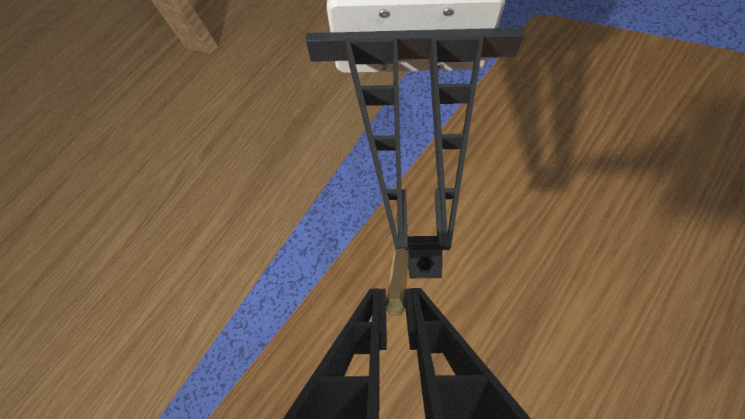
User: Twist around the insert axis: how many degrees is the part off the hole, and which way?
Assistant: 6°, counterclockwise
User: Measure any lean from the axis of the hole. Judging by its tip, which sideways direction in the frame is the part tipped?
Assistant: Right
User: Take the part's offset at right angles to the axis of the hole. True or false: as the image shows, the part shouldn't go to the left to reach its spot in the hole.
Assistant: True
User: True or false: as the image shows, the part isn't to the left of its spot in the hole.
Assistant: False
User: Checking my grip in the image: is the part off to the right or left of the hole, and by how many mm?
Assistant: Left, 10.2 mm
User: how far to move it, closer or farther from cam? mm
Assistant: farther, 7.6 mm
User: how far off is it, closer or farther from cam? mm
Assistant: closer, 7.6 mm
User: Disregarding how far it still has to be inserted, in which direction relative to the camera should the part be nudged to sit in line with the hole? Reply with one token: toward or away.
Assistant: away
